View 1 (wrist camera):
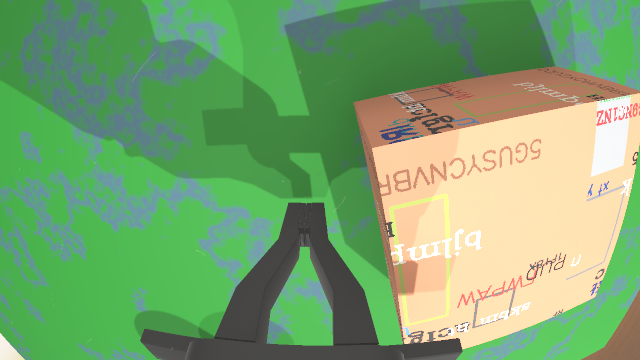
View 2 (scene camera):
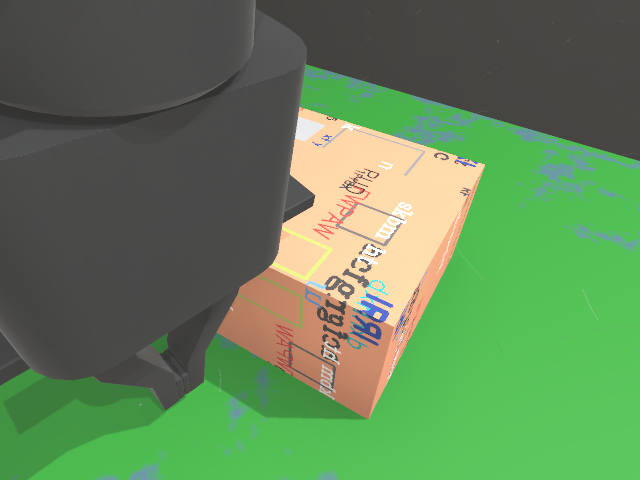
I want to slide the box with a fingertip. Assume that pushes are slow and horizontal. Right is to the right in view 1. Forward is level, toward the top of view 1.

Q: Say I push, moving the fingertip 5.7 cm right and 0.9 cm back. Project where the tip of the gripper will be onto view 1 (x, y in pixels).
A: [416, 227]

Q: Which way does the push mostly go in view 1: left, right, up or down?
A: right

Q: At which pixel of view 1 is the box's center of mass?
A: [500, 211]

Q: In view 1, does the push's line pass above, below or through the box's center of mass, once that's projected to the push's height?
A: Below it

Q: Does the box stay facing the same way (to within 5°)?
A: No

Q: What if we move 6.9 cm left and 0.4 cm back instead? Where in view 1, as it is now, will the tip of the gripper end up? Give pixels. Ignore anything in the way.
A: [180, 215]
